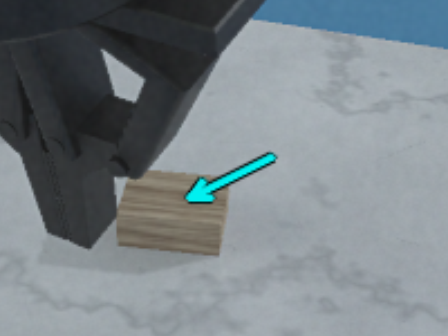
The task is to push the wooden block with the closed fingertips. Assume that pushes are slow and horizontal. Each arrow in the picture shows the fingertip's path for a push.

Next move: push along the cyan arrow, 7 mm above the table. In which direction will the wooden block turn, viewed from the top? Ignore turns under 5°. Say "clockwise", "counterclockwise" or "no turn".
clockwise
